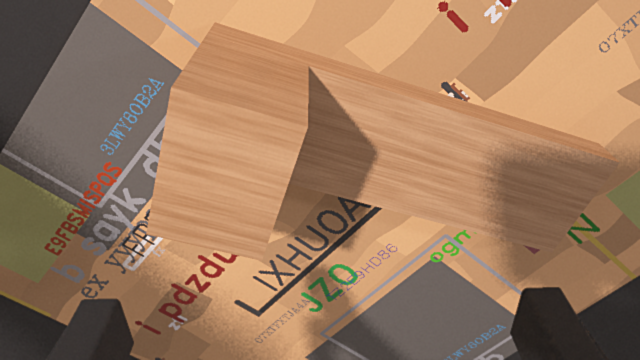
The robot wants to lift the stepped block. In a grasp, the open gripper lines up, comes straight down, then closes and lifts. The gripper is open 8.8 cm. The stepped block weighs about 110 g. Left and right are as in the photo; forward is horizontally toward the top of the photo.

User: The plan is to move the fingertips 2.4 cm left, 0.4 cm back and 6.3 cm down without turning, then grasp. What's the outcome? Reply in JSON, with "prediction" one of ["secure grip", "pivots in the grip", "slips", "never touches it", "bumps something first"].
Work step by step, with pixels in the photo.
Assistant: Open fingertips: (120, 185) and (377, 179)
Their height above the table: 3.2 cm
Way in: clear.
The fingers overlap it by 3.0 cm from their tips.
Width at the pads: 3.7 cm
Once gripped, the pads press on it about 10° from head-on.
Weight: about 110 g
Center of mass: (343, 147), 4.1 cm horizontally from the middle of where it's gripped
The pads can hold that.
Answer: {"prediction": "secure grip"}
